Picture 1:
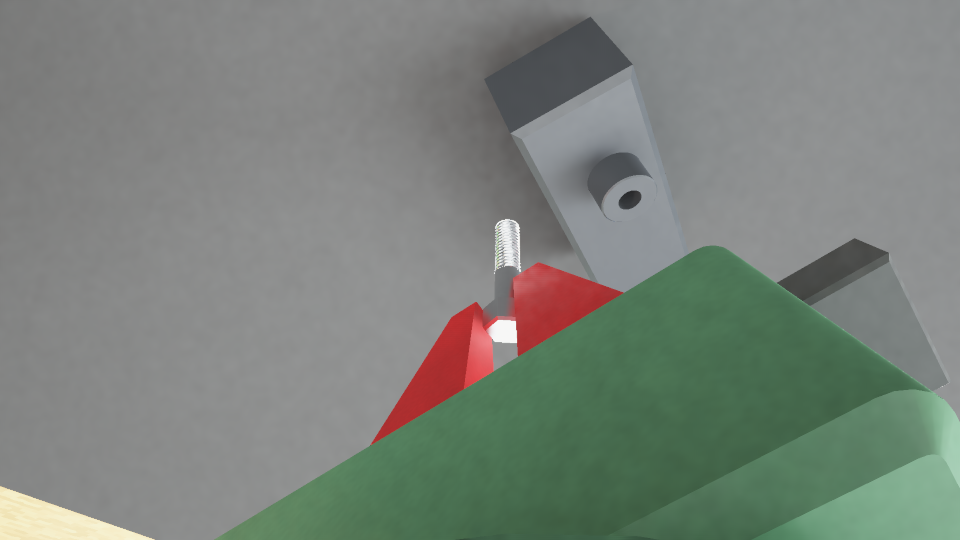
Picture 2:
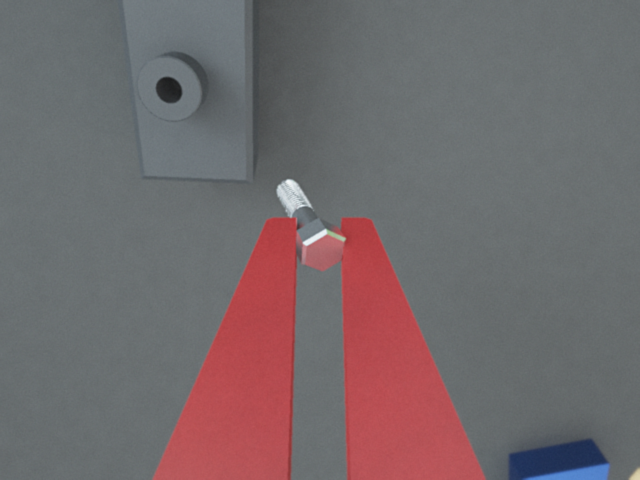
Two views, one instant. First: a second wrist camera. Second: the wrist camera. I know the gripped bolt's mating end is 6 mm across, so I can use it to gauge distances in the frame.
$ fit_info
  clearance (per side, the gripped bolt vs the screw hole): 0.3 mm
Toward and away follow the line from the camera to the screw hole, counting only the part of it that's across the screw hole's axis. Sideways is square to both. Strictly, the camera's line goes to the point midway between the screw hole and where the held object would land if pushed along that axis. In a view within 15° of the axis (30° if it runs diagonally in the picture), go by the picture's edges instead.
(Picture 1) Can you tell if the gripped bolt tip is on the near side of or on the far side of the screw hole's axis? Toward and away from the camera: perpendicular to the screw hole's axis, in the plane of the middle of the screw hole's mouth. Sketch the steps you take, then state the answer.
Picture 1: tip at (507, 227), screw hole at (630, 200)
Picture 2: tip at (287, 189), screw hole at (169, 90)
Let g be the gap along the axis, d the offset away from picture 1's camera, and s the offset to the right in picture 1
s ≈ -30.7 mm
In picture 1 it looks -10.5 mm out along the axis: 0.74 g + 0.67 d + 0.09 s = -10.5
In picture 2 it looks -8.7 mm out along the axis: 0.3 g - 0.55 d + 0.78 s = -8.7
Solving: g = 9.8 mm, d = -22.4 mm
Answer: Near side
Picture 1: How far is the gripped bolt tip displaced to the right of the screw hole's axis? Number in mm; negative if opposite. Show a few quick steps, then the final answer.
Tip at (507, 227), screw hole at (630, 200)
Gap along the axis ≈ 9.4 mm
Pushed straight in, it lands at (497, 203)
Its miss has a component of 118.1 px left
Scale that way ≈ 3.84 px/mm
Offset = 118.1 / 3.84 = 30.8 mm
Answer: -30.8
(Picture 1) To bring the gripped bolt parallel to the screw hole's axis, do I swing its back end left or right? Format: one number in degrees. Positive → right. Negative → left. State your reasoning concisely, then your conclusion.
Tip at (507, 227)
30 mm back along its center line: (507, 328)
If it were straight, that would be at (544, 320)
The difference has a component of 35.6 px left
At about 4.7 px/mm, that's 35.6 / 4.7 = 7.6 mm
Its back end leans asin(7.6 / 30) = 15° that way, so its tip points right
Answer: 15
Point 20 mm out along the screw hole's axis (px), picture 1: (662, 249)
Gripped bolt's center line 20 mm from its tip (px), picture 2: (309, 227)
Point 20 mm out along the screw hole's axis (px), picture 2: (146, 106)
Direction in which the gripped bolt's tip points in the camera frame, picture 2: [-0.31, -0.52, 0.80]
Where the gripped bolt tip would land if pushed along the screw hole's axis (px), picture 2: (287, 177)
